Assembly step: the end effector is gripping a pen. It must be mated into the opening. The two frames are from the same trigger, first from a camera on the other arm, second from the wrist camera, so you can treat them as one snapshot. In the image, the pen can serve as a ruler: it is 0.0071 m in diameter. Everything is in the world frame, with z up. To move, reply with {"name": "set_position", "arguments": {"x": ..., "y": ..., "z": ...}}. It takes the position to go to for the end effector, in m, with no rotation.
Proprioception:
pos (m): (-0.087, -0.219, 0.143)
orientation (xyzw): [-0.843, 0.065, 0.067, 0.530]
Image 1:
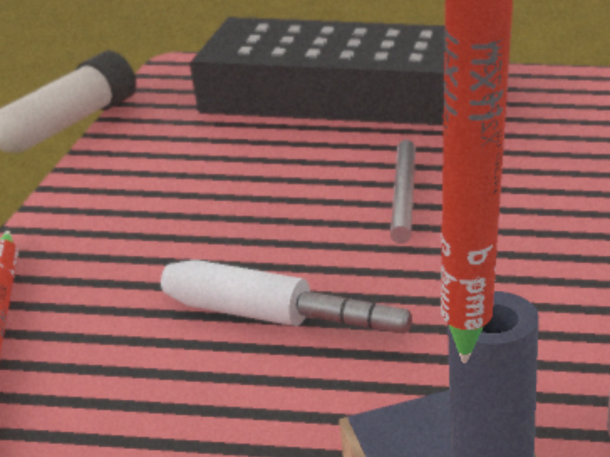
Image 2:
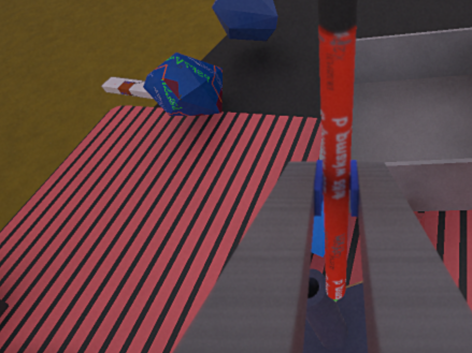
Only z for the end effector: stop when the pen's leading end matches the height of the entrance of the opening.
{"name": "set_position", "arguments": {"x": -0.087, "y": -0.219, "z": 0.143}}
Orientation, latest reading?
[-0.843, 0.065, 0.067, 0.530]
